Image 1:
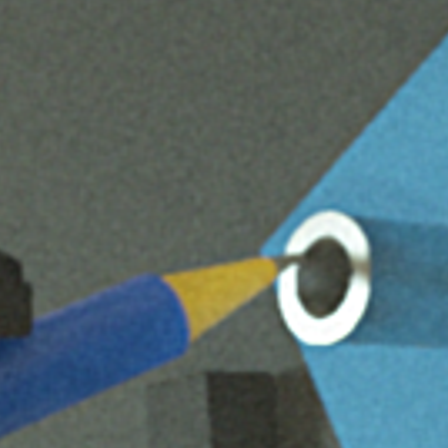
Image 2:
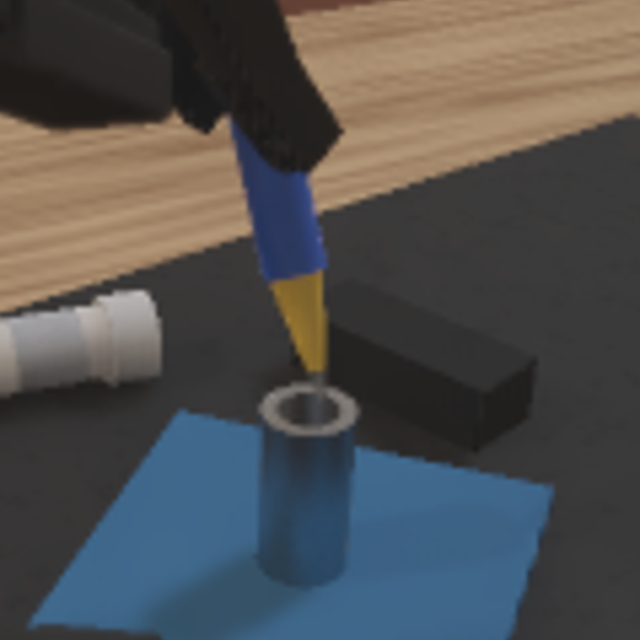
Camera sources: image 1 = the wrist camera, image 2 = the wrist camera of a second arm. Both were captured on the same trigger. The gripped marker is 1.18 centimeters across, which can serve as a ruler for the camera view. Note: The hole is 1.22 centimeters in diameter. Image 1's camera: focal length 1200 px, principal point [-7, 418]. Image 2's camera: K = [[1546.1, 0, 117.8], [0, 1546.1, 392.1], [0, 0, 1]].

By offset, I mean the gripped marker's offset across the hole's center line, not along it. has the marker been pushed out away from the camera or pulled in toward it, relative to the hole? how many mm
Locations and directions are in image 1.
pushed out away from the camera, 1.1 mm
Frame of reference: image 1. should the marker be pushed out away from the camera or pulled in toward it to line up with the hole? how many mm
pulled in toward the camera, 1.1 mm
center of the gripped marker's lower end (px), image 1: [301, 255]
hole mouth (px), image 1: [322, 278]
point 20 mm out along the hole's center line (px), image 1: [203, 268]
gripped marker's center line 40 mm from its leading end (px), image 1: [64, 358]
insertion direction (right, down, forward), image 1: [0.90, 0.01, 0.44]
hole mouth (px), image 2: [309, 409]
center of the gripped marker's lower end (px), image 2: [323, 401]
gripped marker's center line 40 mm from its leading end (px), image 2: [277, 190]
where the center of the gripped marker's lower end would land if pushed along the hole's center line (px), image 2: [322, 415]
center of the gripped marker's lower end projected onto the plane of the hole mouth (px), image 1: [319, 256]
